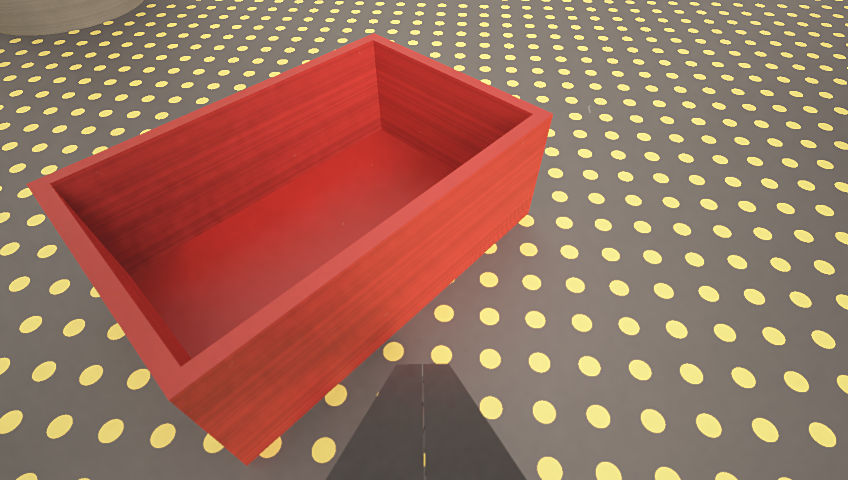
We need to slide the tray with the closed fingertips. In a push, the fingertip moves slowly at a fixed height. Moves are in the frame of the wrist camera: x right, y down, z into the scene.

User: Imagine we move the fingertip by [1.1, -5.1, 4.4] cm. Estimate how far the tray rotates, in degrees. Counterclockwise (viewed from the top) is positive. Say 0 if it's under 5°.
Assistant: 21

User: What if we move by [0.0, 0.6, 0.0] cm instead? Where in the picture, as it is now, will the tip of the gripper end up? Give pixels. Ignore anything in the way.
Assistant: [422, 403]

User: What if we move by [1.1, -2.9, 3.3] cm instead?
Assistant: [460, 246]
